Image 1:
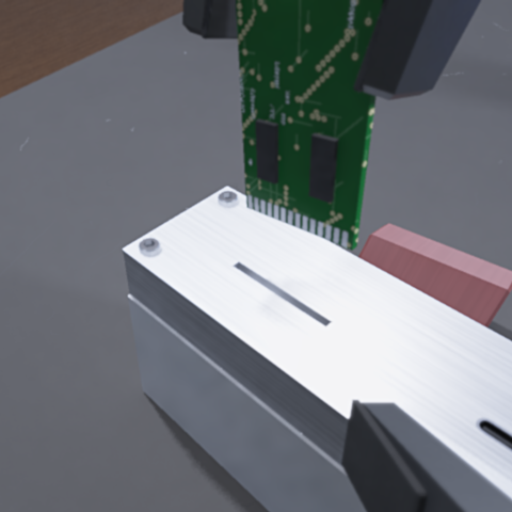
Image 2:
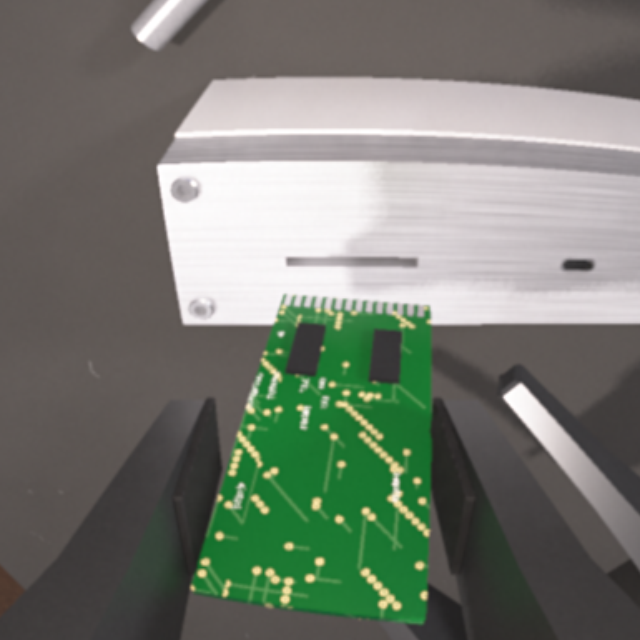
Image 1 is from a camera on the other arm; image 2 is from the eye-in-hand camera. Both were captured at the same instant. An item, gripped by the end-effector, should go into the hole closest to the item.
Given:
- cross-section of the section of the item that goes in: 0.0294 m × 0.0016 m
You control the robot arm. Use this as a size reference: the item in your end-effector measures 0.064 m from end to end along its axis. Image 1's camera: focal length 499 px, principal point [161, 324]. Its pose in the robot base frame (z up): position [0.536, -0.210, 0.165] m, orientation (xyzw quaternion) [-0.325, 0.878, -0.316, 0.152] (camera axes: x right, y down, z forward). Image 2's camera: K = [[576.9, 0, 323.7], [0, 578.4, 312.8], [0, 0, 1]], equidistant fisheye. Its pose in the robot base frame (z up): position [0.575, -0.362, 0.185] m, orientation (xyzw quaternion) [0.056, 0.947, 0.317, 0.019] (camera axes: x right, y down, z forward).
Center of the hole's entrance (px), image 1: [279, 292]
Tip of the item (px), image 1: [297, 226]
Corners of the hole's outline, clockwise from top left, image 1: [231, 265], [238, 261], [333, 321], [326, 327]
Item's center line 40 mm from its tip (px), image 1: [302, 29]
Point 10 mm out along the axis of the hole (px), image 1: [284, 262]
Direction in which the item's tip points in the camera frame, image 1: [0.16, 0.71, 0.68]
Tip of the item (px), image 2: [356, 302]
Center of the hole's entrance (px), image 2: [352, 261]
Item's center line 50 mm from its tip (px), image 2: [321, 520]
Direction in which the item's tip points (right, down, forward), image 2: [0.14, -0.61, 0.78]
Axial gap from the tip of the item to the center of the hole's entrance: 1.9 cm
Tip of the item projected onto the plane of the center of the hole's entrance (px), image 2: [352, 251]
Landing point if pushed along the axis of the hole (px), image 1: [286, 287]
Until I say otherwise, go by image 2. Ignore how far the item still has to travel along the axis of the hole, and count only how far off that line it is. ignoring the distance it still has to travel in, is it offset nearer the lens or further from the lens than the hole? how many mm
nearer the lens, 3 mm
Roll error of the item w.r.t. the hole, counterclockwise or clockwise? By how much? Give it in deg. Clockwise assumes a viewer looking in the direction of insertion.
0 deg
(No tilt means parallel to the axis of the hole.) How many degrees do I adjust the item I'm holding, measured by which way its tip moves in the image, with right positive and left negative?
-8°
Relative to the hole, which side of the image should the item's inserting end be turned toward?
Left
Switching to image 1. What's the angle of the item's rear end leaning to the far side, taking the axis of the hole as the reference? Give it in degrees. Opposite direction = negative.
4
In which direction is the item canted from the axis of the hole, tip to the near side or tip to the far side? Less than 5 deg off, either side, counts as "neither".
neither
